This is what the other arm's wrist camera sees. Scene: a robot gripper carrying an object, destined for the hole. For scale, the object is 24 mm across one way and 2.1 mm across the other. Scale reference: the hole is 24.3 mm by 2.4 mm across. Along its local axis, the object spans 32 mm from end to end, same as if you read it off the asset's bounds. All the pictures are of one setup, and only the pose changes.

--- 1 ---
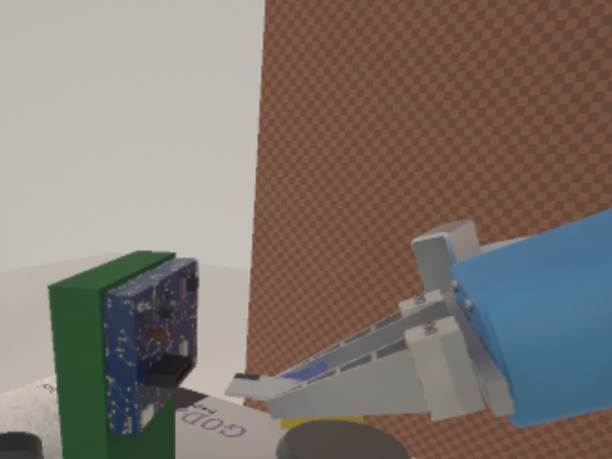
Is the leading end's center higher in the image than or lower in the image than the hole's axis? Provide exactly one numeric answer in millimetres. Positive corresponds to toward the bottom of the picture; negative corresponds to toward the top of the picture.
3
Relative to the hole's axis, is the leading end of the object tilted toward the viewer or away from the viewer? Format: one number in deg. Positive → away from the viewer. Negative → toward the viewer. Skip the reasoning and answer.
0
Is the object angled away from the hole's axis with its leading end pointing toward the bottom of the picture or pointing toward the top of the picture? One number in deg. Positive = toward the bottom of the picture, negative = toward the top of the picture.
0
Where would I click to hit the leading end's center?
(230, 383)
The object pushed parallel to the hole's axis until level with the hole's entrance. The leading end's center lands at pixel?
(185, 378)
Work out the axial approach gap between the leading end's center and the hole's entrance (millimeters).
21 mm

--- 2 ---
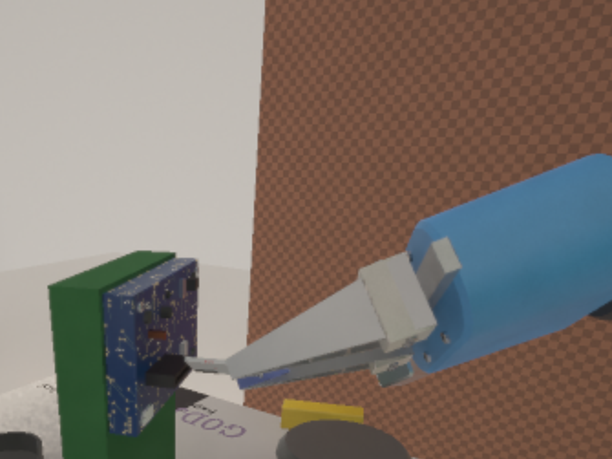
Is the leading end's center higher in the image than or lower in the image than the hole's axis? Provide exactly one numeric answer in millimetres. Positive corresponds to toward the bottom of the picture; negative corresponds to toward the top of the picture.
-4
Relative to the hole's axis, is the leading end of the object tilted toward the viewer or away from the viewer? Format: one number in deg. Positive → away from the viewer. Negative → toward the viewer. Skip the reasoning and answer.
-2
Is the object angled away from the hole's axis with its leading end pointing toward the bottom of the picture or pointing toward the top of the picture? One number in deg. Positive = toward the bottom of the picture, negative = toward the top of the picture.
2
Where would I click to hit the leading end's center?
(190, 364)
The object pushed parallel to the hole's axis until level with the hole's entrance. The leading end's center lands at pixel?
(184, 363)
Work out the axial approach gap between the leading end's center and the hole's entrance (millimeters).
3 mm

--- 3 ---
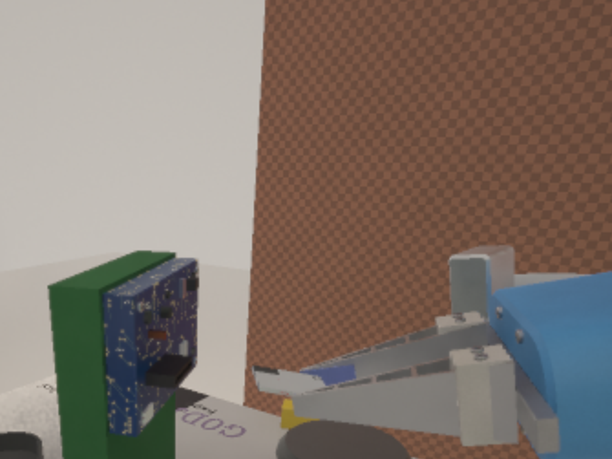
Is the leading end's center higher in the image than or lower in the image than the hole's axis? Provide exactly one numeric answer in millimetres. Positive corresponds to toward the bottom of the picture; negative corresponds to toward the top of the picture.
-1
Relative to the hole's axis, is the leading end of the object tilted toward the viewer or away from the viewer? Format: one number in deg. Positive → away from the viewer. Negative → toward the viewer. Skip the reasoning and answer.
-21
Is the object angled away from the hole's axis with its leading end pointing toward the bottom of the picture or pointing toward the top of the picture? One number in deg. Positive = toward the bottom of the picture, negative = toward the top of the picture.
-3
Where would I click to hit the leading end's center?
(255, 377)
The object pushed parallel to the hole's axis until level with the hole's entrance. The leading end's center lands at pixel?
(182, 368)
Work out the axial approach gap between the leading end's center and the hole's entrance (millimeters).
33 mm

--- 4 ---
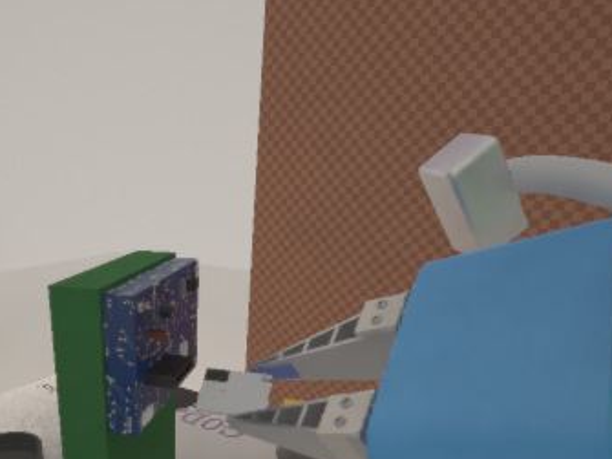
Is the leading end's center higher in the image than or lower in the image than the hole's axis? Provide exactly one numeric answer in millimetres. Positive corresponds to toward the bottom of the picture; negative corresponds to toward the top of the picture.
7
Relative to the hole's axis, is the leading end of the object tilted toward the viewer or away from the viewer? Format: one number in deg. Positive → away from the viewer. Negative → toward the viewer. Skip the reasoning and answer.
0
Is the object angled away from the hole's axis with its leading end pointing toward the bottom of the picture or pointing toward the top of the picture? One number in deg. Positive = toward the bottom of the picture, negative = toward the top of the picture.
0
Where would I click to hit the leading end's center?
(201, 389)
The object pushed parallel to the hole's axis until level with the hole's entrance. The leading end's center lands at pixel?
(188, 387)
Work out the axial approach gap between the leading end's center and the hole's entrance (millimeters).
6 mm

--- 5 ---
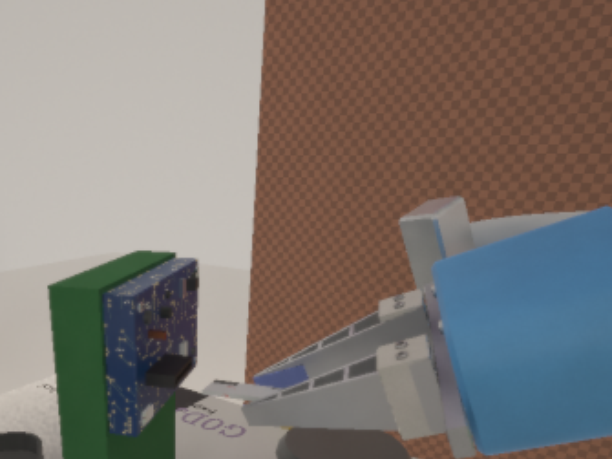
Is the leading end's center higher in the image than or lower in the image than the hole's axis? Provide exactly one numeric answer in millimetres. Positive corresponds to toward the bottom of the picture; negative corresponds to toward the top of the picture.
5
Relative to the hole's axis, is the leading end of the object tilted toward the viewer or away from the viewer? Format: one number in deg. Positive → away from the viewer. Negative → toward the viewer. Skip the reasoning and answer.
0
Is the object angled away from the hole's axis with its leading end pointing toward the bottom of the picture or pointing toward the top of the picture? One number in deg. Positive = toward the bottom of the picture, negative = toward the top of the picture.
-1
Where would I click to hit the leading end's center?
(208, 386)
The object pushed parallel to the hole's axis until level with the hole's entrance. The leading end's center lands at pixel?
(183, 383)
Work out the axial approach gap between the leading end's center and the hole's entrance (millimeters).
12 mm

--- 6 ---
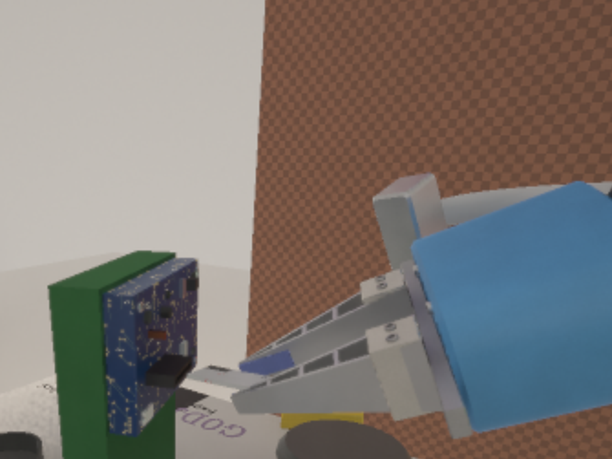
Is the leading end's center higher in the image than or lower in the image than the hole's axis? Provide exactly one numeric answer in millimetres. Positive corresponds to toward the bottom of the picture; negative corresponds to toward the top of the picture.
-1
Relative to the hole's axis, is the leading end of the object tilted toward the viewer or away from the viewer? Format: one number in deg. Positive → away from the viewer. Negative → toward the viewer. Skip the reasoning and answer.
11
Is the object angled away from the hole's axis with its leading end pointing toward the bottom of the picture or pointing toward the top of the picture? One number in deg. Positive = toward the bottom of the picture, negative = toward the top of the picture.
-5
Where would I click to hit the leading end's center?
(198, 371)
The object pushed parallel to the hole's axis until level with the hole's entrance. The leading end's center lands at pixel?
(185, 370)
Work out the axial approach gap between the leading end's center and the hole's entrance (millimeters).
6 mm

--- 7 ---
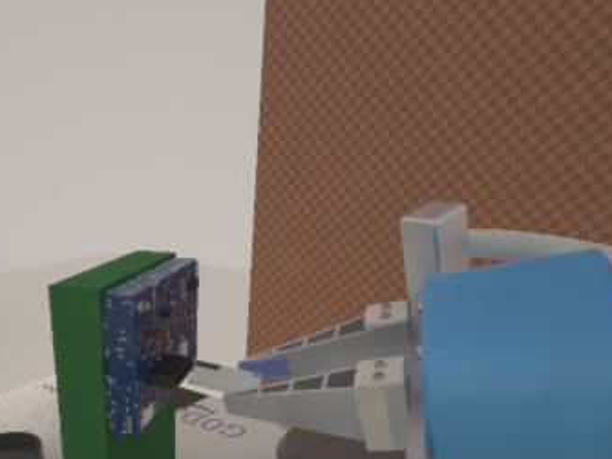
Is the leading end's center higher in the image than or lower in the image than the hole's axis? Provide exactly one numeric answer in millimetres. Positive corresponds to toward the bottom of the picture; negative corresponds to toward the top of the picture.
-1
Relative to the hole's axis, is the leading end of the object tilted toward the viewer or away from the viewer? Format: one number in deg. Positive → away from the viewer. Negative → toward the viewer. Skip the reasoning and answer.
-8
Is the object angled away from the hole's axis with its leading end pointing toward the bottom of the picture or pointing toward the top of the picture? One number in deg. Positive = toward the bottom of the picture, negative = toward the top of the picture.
-6
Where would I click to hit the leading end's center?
(192, 371)
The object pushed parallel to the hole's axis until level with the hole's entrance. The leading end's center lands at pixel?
(187, 370)
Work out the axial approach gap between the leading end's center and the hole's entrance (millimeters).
2 mm

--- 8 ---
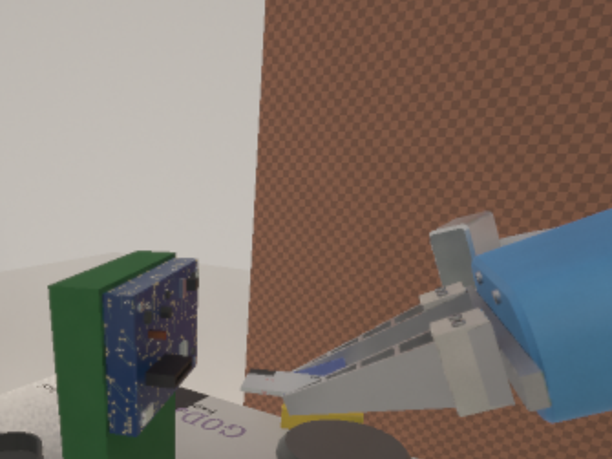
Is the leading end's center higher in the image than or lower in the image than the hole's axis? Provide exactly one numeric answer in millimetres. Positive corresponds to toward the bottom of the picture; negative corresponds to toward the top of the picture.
0
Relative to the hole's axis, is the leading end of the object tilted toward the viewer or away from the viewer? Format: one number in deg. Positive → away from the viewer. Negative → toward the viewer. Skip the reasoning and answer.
0
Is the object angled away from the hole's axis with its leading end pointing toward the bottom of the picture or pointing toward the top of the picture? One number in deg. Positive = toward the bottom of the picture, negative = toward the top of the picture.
0
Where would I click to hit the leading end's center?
(245, 379)
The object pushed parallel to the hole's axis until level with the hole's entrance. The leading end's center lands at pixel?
(183, 372)
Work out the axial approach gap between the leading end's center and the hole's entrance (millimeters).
29 mm
